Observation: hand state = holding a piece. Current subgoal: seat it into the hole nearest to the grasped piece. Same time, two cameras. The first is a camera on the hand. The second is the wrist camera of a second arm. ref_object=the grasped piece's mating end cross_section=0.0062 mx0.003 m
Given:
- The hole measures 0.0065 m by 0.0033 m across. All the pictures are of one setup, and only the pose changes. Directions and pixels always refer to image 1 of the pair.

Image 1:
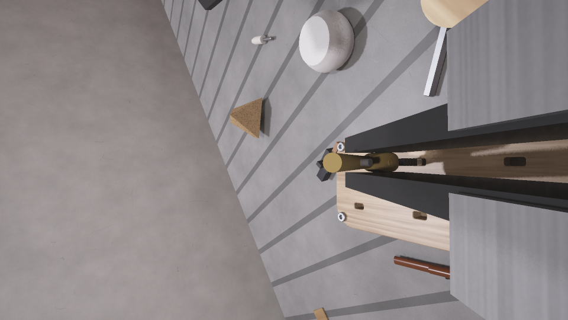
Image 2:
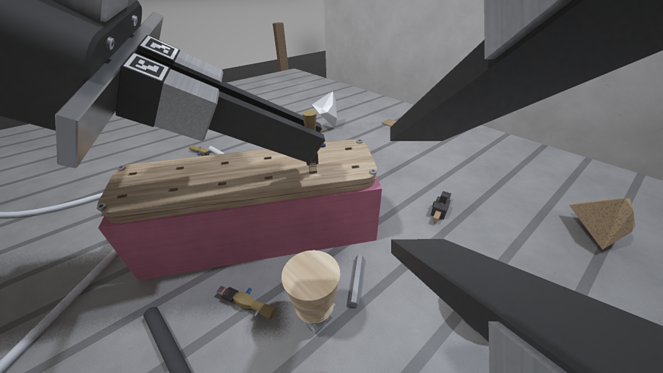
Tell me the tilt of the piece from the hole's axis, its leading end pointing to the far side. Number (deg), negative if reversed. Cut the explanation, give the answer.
0

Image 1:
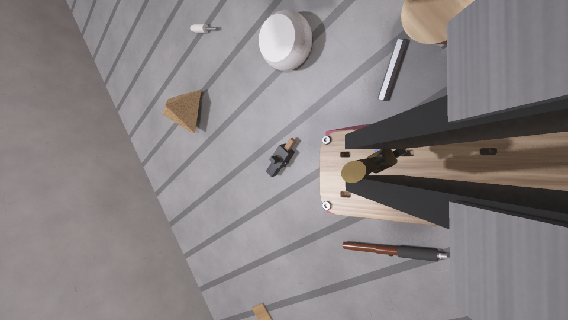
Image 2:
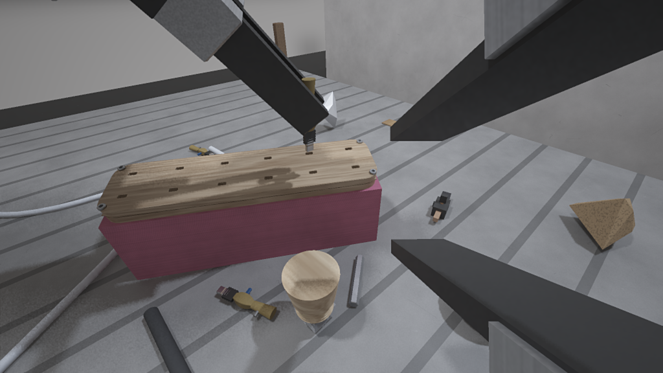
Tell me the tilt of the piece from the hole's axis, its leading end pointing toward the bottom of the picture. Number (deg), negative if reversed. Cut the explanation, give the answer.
-9

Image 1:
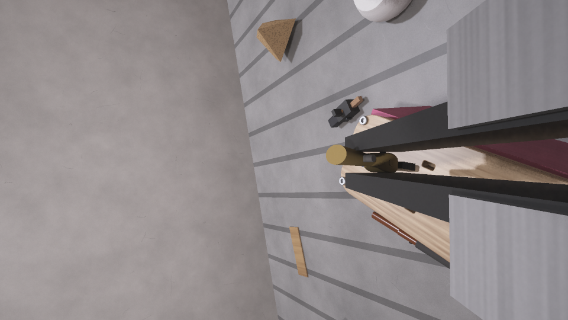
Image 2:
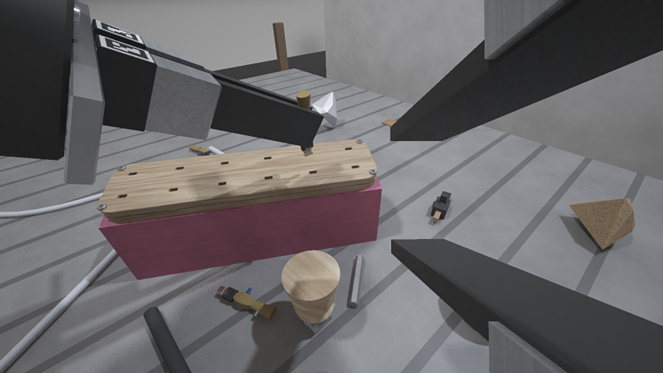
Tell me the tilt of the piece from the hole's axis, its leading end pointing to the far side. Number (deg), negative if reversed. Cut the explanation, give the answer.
2

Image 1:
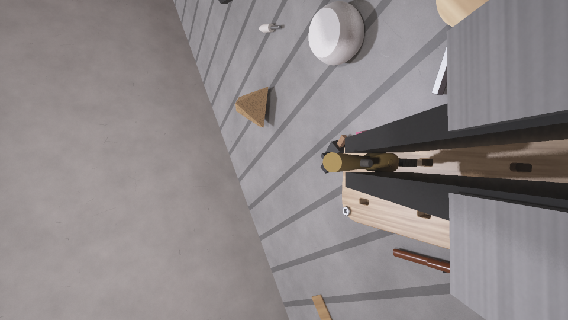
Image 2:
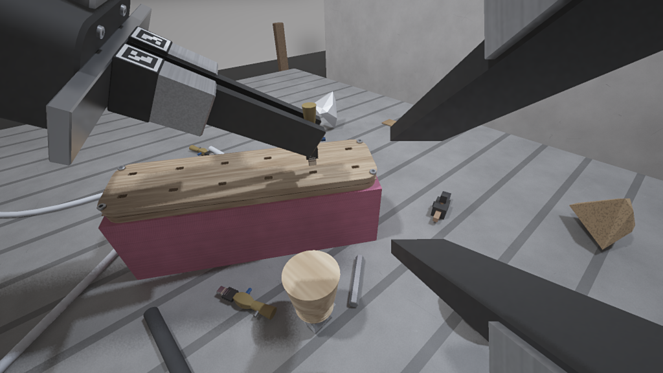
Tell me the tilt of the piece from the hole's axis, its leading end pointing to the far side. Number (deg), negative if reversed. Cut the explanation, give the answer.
0
